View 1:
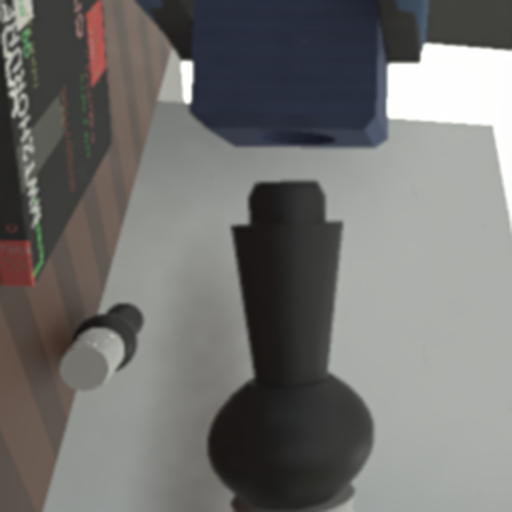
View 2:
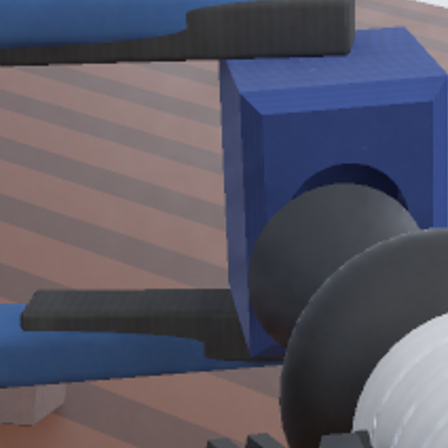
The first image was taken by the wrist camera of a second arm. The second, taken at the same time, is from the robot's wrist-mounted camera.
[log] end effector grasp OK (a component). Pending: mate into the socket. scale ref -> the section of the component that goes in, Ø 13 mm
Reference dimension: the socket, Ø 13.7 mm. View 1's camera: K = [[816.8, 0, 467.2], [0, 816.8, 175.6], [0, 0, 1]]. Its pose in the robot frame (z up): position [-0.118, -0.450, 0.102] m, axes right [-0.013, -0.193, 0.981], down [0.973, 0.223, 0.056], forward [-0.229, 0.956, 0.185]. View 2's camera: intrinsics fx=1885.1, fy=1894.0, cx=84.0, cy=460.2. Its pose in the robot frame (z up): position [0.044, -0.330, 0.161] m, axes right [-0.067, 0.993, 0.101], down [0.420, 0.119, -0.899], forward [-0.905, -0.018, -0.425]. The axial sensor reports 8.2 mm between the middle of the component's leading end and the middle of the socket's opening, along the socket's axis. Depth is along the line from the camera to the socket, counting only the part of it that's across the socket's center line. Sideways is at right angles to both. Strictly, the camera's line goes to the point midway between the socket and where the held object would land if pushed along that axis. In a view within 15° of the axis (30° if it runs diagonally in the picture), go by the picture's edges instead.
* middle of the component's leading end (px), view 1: (286, 181)
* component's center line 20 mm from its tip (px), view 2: (370, 310)
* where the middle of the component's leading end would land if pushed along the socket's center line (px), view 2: (311, 233)
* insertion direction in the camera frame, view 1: [0.01, -0.99, 0.14]
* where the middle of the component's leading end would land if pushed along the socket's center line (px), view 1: (288, 134)
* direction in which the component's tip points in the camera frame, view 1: [-0.03, -1.00, 0.04]
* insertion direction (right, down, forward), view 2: [-0.03, -0.41, 0.91]
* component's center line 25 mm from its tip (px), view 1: (290, 329)
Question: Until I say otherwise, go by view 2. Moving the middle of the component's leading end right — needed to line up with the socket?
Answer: yes
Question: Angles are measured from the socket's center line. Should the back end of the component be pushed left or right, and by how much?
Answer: Left, 6°
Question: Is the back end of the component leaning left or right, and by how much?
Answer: Right, 6°
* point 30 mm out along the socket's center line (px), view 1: (290, 310)
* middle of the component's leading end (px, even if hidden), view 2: (321, 256)
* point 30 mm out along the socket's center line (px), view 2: (394, 316)
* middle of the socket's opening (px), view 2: (346, 224)
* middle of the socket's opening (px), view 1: (297, 138)
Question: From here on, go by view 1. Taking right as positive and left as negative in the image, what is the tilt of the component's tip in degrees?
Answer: -3°
